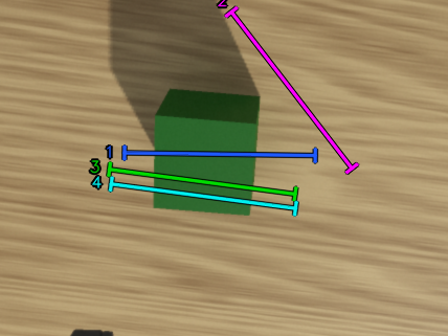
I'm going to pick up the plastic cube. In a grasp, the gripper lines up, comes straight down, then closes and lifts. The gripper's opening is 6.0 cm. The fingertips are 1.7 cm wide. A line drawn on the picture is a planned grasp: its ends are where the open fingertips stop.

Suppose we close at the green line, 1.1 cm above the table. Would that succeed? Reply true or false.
true
